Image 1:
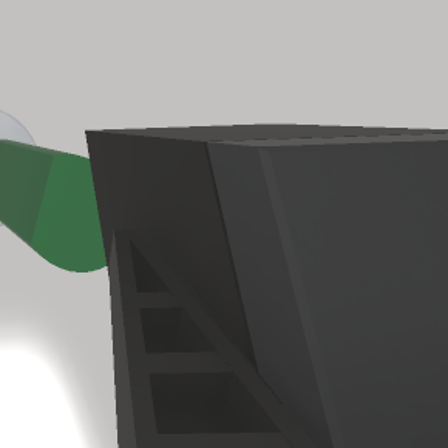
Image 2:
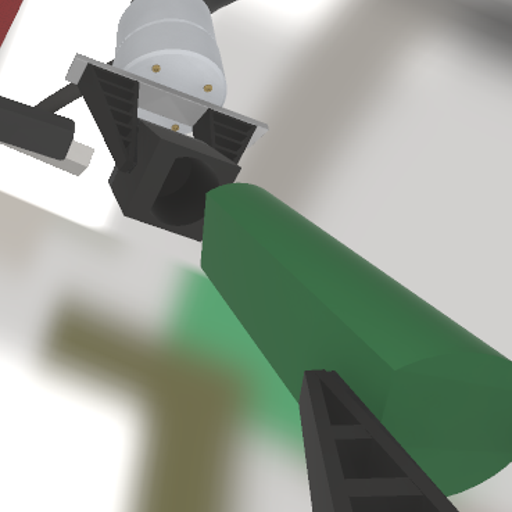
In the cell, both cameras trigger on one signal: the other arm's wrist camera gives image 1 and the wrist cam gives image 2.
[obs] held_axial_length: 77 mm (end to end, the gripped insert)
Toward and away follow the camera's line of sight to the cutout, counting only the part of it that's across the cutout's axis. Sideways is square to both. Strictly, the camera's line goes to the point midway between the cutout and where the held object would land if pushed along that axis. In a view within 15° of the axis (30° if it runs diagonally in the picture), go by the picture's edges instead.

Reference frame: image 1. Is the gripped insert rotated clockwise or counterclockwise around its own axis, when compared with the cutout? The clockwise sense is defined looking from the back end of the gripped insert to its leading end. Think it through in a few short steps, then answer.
Across its leading end, its midline runs from (59, 267) to (86, 157)
Matched to the cutout, that would run from (82, 272) to (64, 154)
So it's rolled about 23° counterclockwise
So: Counterclockwise
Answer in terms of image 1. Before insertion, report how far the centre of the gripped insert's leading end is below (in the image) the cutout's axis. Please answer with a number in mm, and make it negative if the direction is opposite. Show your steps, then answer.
Leading end at (73, 211), cutout at (201, 229)
Gap along the axis ≈ 54.6 mm
Pushed straight in, it lands at (187, 266)
Its miss has a component of 40.3 px down in the image
Scale that way ≈ 4.91 px/mm
Offset = 40.3 / 4.91 = 8.2 mm
So: 8.2
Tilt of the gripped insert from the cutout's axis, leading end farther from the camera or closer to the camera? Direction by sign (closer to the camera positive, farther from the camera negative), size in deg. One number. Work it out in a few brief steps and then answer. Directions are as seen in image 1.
Leading end at (73, 211)
50 mm back along its center line: (23, 186)
If it were straight, that would be at (22, 186)
The difference has a component of 1.6 px farther from the camera
At about 2.48 px/mm, that's 1.6 / 2.48 = 0.6 mm
Its back end leans asin(0.6 / 50) = 1° that way, so its leading end points closer to the camera
So: 1
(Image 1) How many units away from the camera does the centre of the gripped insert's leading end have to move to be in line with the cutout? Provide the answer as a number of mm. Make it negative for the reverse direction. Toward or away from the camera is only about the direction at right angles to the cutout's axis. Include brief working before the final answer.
Image 1: leading end at (73, 211), cutout at (201, 229)
Image 2: leading end at (231, 229), cutout at (181, 192)
Let g be the gap along the axis, d the offset away from image 1's camera, and s the offset downward in image 1
s ≈ 8.2 mm
In image 1 it looks 31.9 mm out along the axis: 0.56 g - 0.83 d + 0.04 s = 31.9
In image 2 it looks 20.4 mm out along the axis: 0.49 g + 0.55 d - 0.68 s = 20.4
Solving: g = 54.5 mm, d = -1.3 mm
So: 1.3
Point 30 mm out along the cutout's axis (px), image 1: (124, 202)
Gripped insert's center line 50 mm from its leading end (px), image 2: (329, 326)
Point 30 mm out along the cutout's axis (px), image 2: (206, 219)
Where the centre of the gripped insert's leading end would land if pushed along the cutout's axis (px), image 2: (179, 176)
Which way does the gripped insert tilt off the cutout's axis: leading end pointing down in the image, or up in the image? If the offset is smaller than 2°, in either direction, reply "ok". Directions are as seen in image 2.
ok
